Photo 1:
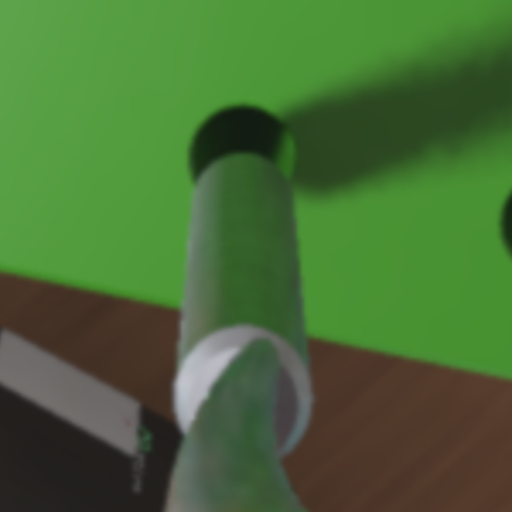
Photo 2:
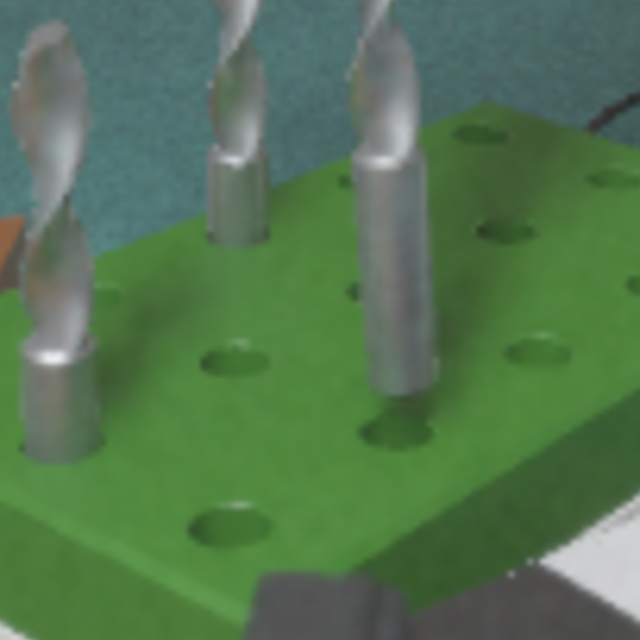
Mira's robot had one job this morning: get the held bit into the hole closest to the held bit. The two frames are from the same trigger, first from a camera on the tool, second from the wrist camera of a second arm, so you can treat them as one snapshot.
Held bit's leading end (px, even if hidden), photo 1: (243, 203)
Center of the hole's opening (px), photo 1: (243, 158)
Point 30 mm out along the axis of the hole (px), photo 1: (243, 317)
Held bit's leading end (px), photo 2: (403, 385)
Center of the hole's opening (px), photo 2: (397, 430)
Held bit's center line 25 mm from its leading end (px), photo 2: (393, 234)
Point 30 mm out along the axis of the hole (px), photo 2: (402, 254)
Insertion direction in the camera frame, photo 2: [-0.08, 0.94, 0.33]
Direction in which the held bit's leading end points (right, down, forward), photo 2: [0.02, 0.95, 0.30]
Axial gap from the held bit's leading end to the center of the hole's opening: 8.1 mm
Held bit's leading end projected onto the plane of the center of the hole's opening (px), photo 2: (402, 431)
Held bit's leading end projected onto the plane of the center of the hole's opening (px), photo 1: (243, 165)

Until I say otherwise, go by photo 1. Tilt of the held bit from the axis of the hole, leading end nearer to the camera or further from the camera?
Further

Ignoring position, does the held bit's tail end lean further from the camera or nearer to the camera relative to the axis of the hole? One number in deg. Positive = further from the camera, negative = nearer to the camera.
-5.6

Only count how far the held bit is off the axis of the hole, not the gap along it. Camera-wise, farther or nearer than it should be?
Farther
